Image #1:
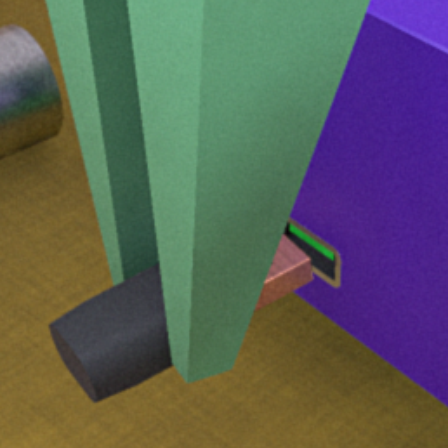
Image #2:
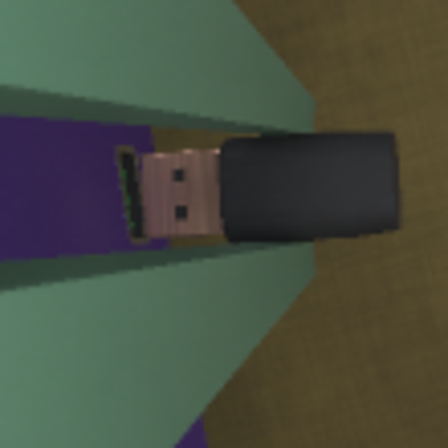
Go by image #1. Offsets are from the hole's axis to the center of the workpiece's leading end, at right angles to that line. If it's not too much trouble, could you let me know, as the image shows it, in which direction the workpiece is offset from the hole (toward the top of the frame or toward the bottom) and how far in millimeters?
Toward the top of the frame, 1.2 mm

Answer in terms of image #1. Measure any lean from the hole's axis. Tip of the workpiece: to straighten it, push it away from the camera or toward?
Away

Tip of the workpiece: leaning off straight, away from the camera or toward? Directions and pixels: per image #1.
Toward

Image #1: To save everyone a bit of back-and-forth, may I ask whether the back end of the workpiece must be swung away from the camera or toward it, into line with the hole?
Toward
